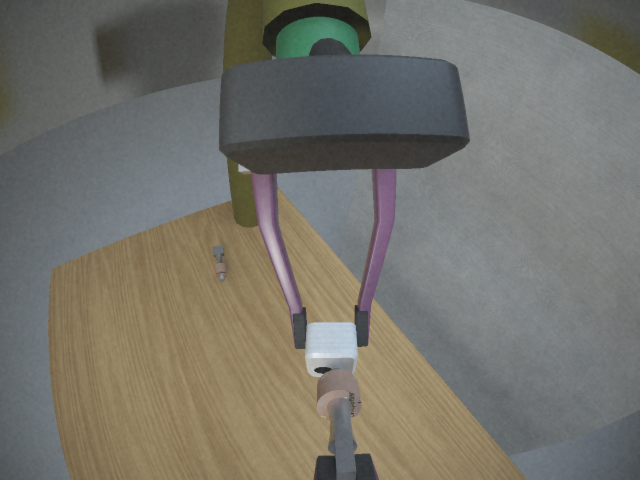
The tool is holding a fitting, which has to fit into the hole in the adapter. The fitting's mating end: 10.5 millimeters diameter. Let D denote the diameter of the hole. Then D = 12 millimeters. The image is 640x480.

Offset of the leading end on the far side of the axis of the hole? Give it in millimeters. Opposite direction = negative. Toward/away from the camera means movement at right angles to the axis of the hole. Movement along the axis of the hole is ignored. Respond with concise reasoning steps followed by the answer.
Leading end at x=336, y=374, hole at x=323, y=370
Gap along the axis ≈ 3.2 mm
Pushed straight in, it lands at x=336, y=369
Its miss has a component of 0.5 px towards the camera
Scale that way ≈ 0.58 px/mm
Offset = 0.5 / 0.58 = 0.9 mm
So: -0.9

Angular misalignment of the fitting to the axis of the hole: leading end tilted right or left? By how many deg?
1 degree left

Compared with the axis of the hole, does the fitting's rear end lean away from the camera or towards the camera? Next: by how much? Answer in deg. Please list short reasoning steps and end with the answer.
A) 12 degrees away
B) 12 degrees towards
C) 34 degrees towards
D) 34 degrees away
If it were straight, the fitting would be seen about 68° from end-on
It's seen about 34° from end-on
Its rear end leans 68 - 34 = 34° towards the camera, so its leading end points away from the camera
So: C

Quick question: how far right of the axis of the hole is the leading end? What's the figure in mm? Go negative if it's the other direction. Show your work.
Leading end at x=336, y=374, hole at x=323, y=370
Gap along the axis ≈ 3.2 mm
Pushed straight in, it lands at x=336, y=369
Its miss has a component of 13.1 px right
Scale that way ≈ 1.56 px/mm
Offset = 13.1 / 1.56 = 8.4 mm
So: 8.4
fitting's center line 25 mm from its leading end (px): x=338, y=398
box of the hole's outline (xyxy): [314, 366, 332, 373]
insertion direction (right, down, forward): [0.02, -0.66, 0.75]
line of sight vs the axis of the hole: 67 degrees
